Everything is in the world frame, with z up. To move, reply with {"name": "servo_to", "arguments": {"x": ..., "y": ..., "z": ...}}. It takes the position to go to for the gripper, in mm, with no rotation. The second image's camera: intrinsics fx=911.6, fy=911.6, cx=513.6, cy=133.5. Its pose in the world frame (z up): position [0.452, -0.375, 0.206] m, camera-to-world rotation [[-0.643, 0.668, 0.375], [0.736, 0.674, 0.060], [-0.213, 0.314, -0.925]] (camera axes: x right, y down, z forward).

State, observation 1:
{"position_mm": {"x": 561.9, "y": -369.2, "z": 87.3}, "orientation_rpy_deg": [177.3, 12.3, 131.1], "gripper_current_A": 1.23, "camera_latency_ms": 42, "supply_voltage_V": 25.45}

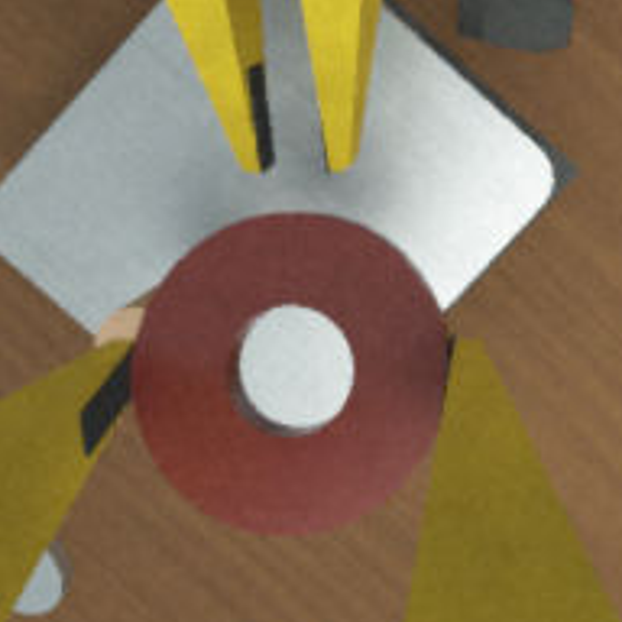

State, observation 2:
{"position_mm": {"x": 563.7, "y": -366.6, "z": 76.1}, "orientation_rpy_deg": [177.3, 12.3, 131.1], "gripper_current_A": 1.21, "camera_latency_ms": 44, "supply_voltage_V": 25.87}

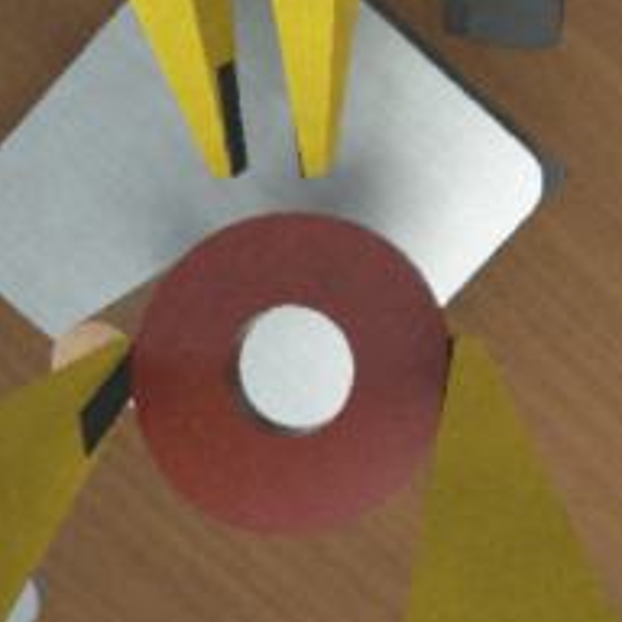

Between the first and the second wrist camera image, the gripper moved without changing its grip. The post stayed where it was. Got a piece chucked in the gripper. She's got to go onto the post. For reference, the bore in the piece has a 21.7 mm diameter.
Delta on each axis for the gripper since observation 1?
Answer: {"x": 1.8, "y": 2.6, "z": -11.2}
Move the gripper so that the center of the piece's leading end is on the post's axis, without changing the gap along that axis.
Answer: {"name": "servo_to", "arguments": {"x": 592.3, "y": -394.7, "z": 85.3}}
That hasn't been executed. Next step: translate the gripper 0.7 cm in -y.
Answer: {"name": "servo_to", "arguments": {"x": 563.7, "y": -373.6, "z": 76.1}}
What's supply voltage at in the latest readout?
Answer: 25.87 V
